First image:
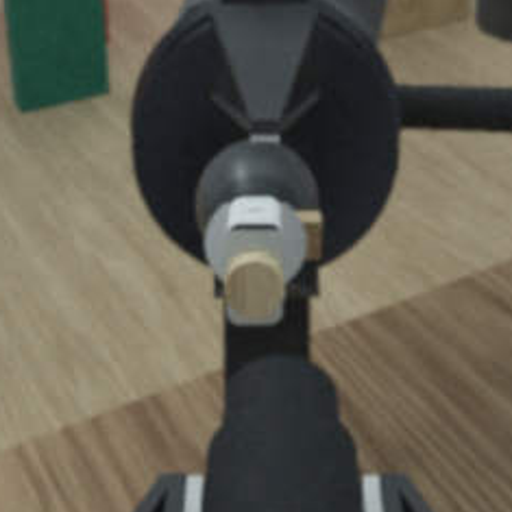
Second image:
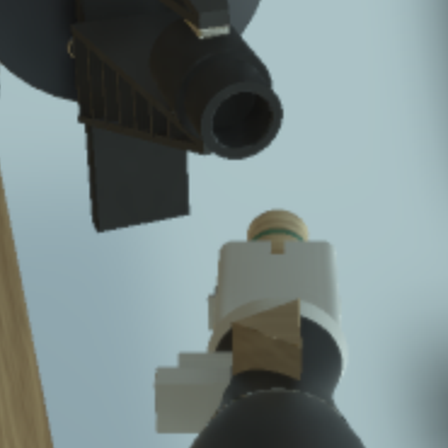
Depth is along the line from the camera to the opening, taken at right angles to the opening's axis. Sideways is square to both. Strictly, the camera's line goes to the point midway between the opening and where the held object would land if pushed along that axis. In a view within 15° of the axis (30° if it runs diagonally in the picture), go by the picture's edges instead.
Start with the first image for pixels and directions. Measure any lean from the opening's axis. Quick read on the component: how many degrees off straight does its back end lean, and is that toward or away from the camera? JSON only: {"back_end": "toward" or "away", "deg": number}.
{"back_end": "away", "deg": 20}
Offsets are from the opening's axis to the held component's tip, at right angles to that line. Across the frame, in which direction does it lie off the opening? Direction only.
left
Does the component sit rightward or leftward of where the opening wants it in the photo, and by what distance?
Leftward, 3.3 mm
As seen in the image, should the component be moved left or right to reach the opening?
Right
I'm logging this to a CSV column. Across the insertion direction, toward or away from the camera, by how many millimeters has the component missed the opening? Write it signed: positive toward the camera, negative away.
-3.8
